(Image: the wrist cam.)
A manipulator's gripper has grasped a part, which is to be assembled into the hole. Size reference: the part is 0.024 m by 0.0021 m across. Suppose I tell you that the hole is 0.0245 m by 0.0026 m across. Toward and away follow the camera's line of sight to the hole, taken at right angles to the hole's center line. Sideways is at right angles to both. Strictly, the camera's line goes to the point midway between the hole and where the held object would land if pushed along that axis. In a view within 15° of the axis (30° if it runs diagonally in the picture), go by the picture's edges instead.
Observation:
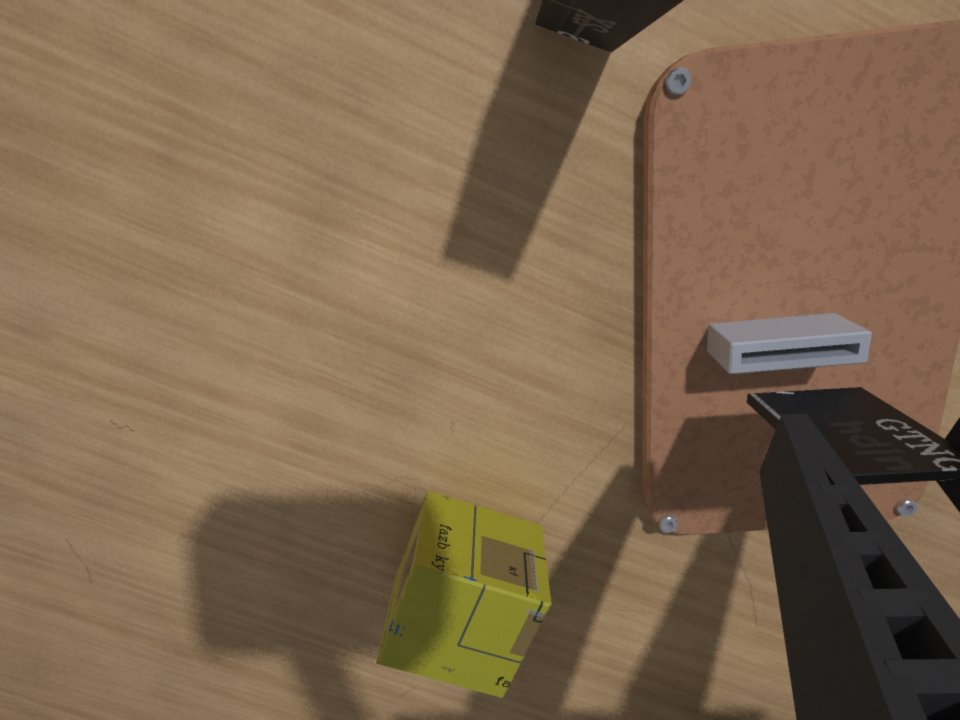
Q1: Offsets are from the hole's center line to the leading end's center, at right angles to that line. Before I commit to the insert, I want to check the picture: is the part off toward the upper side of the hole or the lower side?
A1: It's off toward the lower side in the picture.

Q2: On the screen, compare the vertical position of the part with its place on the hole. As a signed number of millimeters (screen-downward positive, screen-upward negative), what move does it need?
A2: -6.2 mm

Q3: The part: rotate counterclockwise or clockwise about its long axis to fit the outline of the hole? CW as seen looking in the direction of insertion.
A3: Counterclockwise

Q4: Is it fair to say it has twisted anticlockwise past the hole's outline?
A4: No

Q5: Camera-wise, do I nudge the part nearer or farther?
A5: nearer

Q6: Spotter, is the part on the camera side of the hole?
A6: No

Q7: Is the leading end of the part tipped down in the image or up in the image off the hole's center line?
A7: Down

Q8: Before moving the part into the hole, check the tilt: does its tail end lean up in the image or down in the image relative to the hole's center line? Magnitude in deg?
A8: Up, 2 degrees

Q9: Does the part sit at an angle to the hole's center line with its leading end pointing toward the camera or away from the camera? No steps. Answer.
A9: Toward
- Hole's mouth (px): (799, 353)
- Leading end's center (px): (803, 394)
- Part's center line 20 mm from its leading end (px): (864, 440)
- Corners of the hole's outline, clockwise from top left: (741, 352), (860, 342), (858, 354), (740, 364)
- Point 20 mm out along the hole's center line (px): (855, 392)
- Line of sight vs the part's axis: 39 degrees
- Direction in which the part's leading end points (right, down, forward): [-0.02, -0.36, 0.93]
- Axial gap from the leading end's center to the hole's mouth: 3.8 mm
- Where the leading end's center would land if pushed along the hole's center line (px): (794, 387)
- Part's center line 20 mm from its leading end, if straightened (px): (859, 441)
